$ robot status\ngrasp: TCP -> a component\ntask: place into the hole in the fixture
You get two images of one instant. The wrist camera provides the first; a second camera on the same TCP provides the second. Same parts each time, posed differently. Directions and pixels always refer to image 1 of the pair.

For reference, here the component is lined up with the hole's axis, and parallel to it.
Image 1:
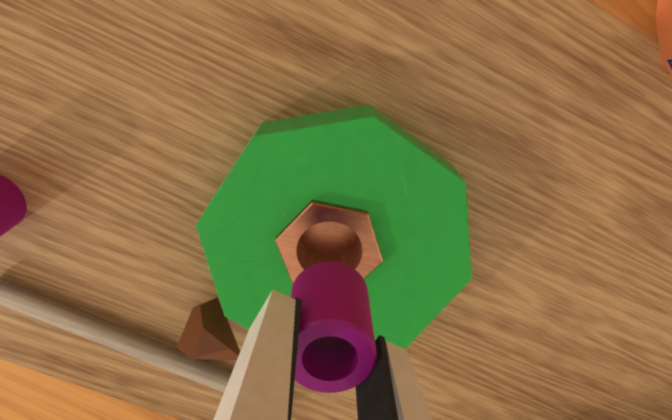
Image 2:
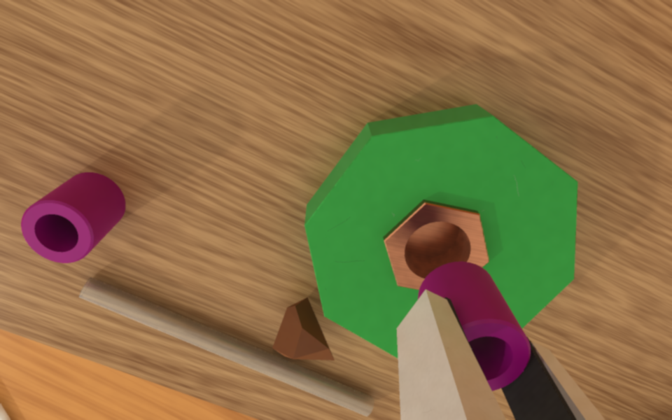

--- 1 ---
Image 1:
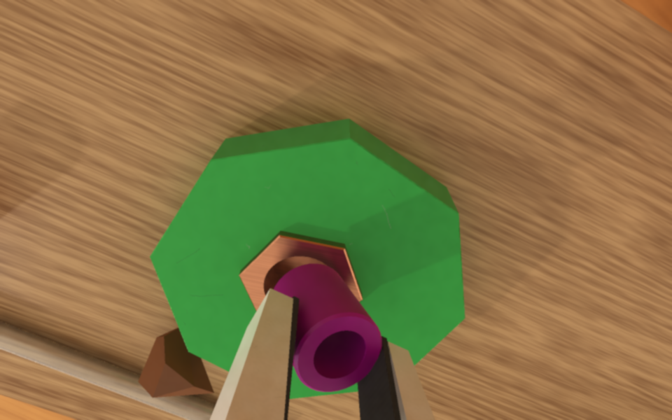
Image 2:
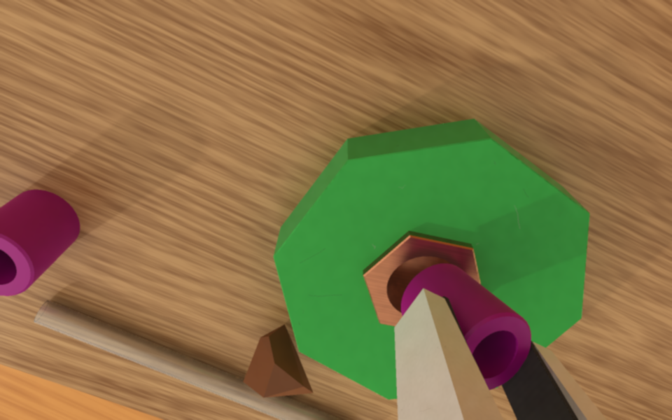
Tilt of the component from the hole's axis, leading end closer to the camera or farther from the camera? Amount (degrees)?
Farther, 9 degrees
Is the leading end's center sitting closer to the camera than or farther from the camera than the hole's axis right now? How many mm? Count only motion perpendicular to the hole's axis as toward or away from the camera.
Closer, 0.5 mm

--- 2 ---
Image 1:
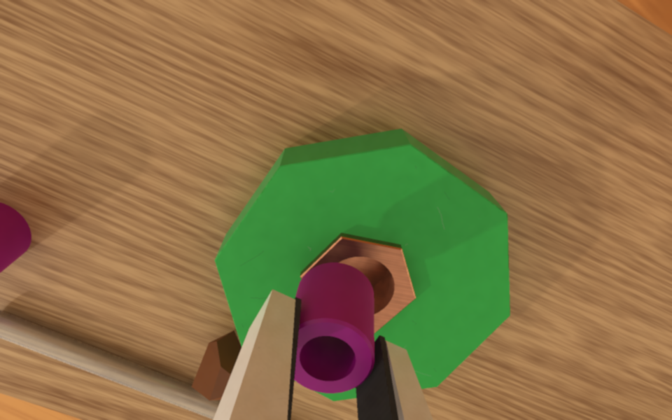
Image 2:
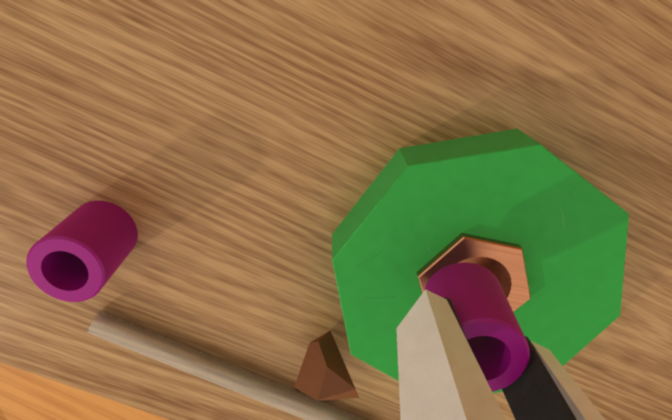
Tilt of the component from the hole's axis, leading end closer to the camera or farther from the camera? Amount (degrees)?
Farther, 1 degree
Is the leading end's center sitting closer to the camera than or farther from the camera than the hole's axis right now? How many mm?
Closer, 5.1 mm

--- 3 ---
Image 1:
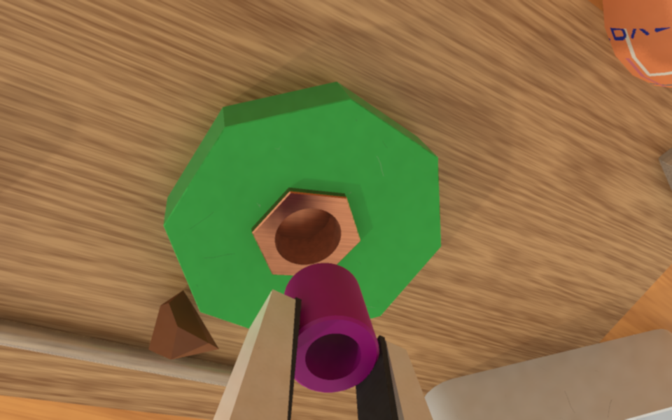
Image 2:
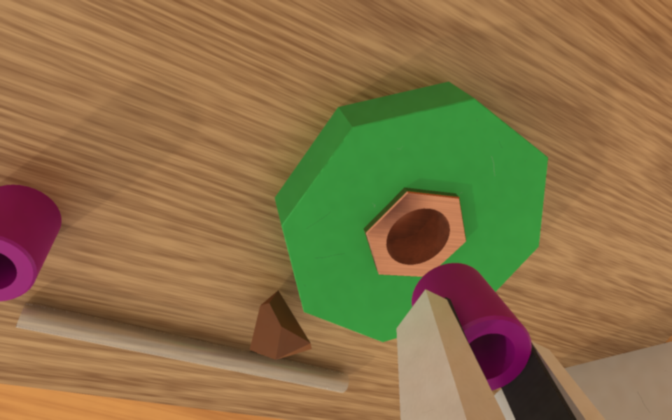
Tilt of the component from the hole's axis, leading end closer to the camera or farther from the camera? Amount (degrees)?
Farther, 11 degrees
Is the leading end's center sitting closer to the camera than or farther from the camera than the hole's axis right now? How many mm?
Farther, 2.8 mm
